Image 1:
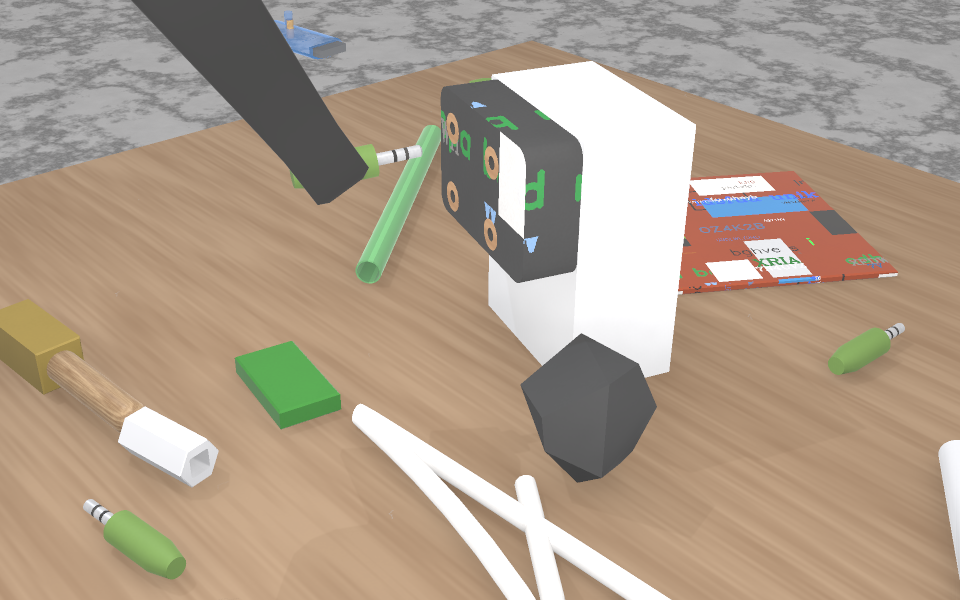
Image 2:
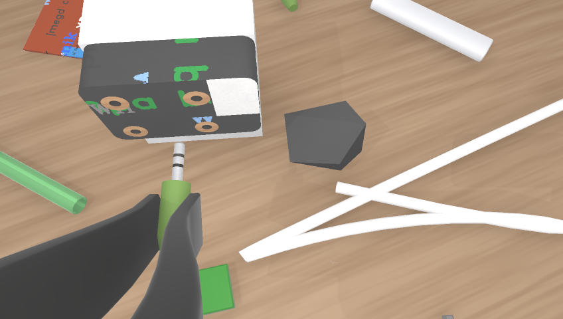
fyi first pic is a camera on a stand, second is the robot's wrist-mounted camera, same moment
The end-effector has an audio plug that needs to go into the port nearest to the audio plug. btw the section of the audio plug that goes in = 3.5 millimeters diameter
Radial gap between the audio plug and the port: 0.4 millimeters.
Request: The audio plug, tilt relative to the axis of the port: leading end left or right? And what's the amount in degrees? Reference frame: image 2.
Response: 3 degrees right

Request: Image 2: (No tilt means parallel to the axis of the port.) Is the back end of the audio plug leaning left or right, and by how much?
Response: Left, 3°

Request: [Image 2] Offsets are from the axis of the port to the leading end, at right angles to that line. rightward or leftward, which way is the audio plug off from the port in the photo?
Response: leftward

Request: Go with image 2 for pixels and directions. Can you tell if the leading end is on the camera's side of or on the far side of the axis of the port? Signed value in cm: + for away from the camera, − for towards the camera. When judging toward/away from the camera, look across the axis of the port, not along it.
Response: -0.44

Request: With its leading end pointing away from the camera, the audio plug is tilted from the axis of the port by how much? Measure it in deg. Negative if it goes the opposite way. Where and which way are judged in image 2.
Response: -6

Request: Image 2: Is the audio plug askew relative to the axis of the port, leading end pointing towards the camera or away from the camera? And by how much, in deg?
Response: 6 degrees towards

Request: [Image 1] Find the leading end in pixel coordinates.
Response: (421, 150)

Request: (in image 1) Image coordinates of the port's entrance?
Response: (491, 163)

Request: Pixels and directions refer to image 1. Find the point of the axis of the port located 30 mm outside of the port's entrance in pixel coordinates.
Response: (395, 178)

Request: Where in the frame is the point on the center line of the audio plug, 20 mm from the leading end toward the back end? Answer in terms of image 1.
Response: (354, 164)

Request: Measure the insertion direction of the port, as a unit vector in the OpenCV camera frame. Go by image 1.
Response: [0.92, -0.19, 0.35]

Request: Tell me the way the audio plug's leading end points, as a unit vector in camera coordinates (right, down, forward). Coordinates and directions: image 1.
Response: [0.94, -0.23, 0.25]

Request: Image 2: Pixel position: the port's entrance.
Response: (196, 98)

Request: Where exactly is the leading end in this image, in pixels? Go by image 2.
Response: (179, 143)

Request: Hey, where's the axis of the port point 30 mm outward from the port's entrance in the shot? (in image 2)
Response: (196, 174)

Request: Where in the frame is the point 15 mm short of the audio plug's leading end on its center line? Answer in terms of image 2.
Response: (176, 186)

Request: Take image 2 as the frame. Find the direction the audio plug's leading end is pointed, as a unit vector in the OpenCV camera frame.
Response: [0.00, -0.96, 0.29]

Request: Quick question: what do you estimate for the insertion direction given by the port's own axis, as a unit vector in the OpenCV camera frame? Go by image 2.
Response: [-0.07, -0.92, 0.37]

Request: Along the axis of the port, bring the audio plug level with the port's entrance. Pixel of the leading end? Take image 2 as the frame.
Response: (180, 91)

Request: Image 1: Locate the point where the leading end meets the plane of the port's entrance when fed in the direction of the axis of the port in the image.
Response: (485, 140)
